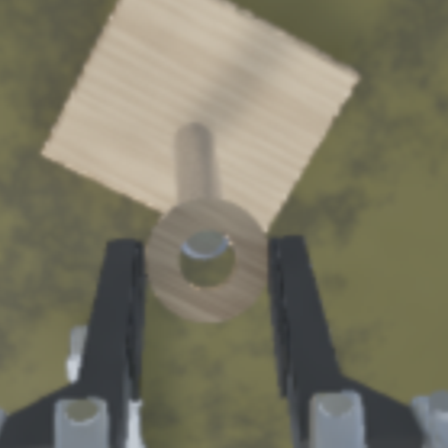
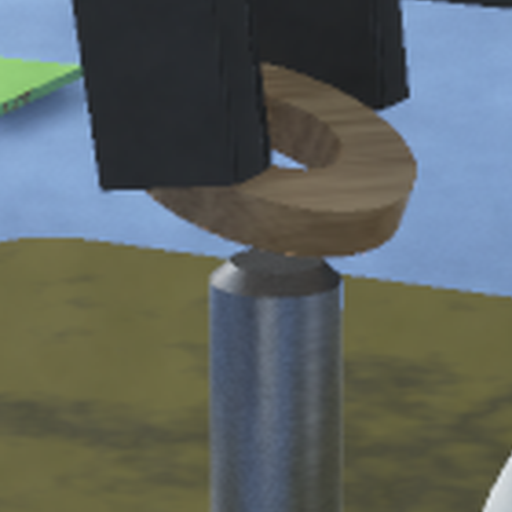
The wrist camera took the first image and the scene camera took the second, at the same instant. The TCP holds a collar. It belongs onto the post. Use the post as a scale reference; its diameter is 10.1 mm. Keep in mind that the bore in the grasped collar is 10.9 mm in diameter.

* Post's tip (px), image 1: (204, 237)
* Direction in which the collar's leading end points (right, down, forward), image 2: [-0.25, 0.85, 0.46]
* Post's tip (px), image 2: (276, 260)
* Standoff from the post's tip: 6.2 mm
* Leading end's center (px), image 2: (257, 178)
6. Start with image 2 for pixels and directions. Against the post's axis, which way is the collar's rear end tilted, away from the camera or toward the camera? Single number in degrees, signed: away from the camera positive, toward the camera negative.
-13
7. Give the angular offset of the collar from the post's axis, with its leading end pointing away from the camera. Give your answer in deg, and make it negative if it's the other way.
13
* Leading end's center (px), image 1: (205, 258)
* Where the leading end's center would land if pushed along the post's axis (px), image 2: (257, 257)
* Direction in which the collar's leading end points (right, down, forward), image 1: [-0.17, -0.05, 0.98]
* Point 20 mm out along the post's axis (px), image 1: (209, 284)
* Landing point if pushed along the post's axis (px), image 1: (204, 245)
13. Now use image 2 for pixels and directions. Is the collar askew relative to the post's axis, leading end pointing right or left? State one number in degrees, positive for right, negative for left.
-16
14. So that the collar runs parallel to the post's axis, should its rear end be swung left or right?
Left
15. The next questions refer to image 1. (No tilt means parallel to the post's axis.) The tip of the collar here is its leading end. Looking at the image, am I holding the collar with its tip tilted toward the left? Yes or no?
Yes
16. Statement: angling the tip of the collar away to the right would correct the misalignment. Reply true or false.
true
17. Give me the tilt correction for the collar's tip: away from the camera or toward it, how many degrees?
Toward the camera, 20°
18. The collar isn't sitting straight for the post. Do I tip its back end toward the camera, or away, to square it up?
Away
